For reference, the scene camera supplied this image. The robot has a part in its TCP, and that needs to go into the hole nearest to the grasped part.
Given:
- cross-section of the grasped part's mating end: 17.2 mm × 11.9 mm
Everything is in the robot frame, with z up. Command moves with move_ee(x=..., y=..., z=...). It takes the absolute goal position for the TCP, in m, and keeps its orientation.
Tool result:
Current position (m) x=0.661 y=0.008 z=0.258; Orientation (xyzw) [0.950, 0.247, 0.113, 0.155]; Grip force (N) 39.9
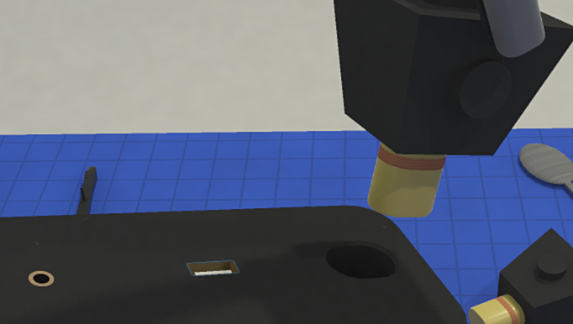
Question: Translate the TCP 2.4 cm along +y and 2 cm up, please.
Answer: move_ee(x=0.661, y=0.032, z=0.278)
